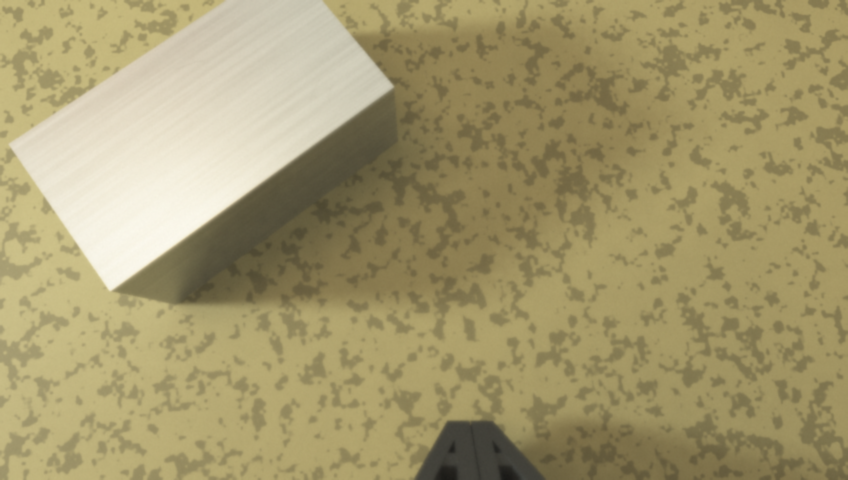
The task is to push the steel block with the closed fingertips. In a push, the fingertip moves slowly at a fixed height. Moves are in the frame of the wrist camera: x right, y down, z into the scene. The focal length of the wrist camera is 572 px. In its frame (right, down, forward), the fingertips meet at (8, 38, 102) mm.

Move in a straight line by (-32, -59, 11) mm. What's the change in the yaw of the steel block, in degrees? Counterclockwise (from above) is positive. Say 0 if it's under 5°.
23
